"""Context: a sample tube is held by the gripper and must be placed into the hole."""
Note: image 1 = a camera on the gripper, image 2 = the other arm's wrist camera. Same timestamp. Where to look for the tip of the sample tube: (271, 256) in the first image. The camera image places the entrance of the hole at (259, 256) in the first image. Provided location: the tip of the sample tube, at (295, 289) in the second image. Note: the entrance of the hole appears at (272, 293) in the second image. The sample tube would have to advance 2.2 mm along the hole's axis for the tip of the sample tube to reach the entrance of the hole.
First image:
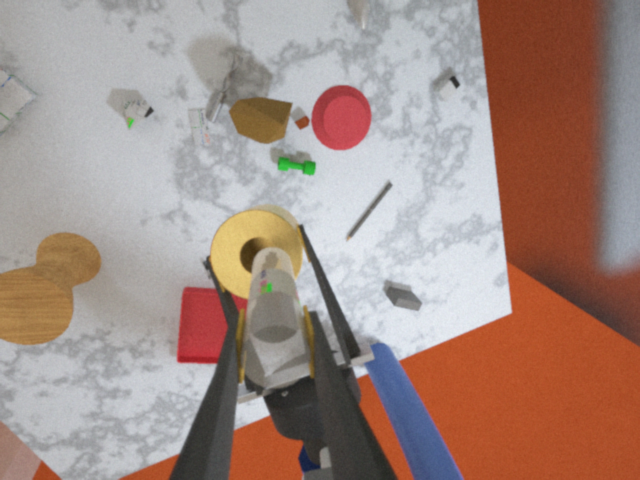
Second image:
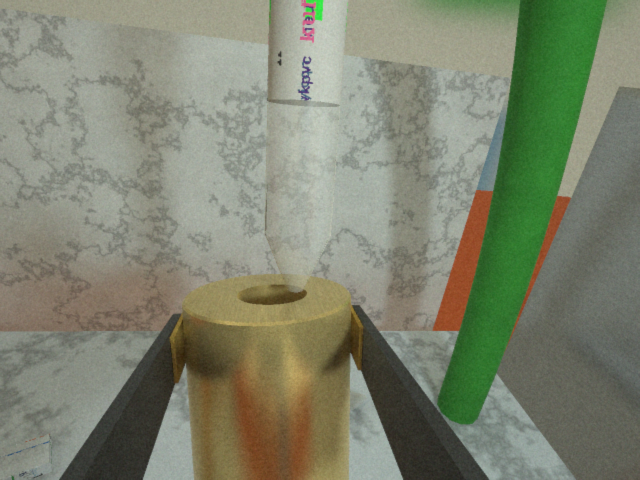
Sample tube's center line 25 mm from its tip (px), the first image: (272, 267)
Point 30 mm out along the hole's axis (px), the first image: (253, 265)
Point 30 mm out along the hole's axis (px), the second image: (270, 214)
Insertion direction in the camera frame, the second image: [0.00, 0.98, 0.18]
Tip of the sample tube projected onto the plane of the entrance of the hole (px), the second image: (295, 294)
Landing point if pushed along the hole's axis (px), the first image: (272, 256)

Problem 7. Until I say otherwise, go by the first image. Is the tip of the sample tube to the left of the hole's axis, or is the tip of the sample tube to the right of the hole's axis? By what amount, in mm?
Right, 9 mm

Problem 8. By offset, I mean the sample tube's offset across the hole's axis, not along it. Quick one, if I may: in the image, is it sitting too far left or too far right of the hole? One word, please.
right

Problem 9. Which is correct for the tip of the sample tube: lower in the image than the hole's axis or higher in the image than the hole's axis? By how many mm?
0 mm

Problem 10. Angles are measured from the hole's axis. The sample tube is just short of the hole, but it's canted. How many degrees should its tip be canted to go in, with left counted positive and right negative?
-5°

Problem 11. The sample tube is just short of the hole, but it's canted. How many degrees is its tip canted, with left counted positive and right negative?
+5°

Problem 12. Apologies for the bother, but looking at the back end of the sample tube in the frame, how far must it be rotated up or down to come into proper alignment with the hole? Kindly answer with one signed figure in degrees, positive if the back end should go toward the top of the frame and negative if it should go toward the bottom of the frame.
+5°

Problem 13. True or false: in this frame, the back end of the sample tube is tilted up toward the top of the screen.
False
